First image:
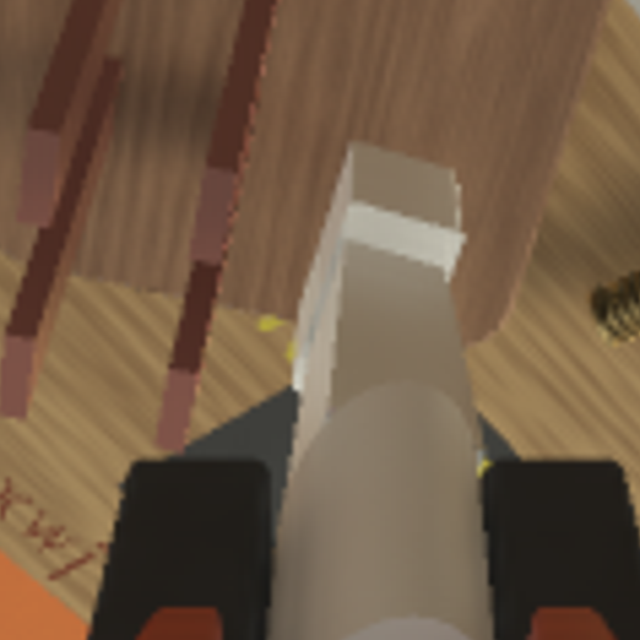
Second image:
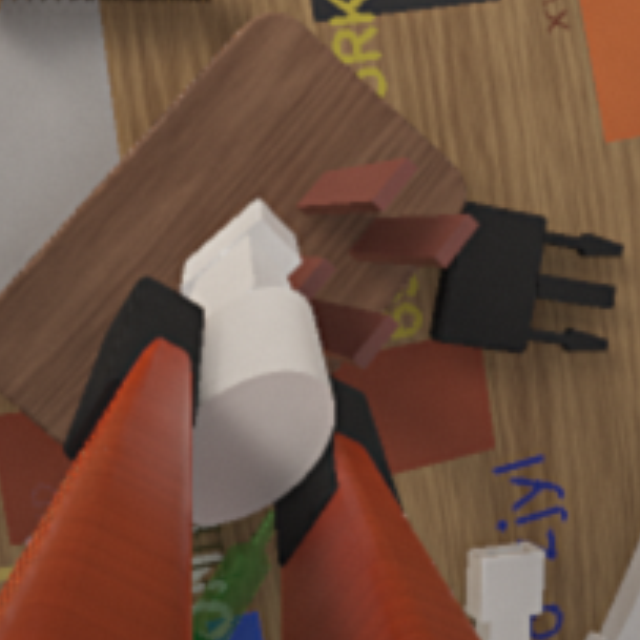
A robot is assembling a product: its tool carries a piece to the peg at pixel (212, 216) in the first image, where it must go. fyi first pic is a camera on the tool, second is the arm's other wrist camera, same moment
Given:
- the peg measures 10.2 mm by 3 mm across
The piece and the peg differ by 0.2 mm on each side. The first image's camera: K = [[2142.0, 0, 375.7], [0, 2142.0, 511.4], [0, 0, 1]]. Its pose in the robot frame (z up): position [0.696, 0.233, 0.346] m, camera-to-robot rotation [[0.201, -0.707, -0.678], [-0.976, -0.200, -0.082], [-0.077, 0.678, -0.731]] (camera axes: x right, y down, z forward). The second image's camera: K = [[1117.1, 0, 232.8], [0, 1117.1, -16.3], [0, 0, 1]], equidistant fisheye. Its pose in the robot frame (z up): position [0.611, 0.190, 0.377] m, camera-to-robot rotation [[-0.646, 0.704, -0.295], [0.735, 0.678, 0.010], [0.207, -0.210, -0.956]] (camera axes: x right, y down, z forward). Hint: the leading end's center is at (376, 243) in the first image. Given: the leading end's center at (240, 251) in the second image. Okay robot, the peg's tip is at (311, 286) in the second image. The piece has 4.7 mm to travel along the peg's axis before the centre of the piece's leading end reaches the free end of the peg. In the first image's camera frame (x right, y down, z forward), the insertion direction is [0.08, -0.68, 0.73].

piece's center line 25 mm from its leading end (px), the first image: (376, 354)
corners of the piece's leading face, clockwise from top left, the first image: (352, 138), (458, 170), (398, 344), (296, 315)
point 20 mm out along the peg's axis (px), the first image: (179, 358)
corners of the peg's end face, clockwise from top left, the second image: (324, 258), (336, 269), (299, 313), (286, 303)
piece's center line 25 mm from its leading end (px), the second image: (241, 290)
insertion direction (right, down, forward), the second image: [-0.21, 0.21, 0.96]
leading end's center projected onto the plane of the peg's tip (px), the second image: (234, 250)
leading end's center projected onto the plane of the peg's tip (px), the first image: (380, 212)
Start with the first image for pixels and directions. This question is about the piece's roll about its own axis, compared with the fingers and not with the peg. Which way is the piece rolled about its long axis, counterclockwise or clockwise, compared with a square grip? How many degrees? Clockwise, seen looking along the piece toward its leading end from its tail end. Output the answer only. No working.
17° clockwise
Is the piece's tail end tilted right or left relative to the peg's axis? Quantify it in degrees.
1° right
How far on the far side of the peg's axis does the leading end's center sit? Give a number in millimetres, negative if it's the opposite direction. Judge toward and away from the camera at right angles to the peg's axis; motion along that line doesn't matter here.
-3.8
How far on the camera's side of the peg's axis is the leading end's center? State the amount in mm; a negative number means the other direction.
3.8
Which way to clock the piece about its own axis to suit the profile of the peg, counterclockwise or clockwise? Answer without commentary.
counterclockwise
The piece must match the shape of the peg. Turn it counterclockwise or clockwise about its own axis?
counterclockwise
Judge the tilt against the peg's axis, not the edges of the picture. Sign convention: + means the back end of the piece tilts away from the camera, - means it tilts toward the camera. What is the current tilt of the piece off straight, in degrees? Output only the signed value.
-17
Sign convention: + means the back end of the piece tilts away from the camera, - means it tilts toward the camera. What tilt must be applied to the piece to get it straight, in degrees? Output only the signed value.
+17
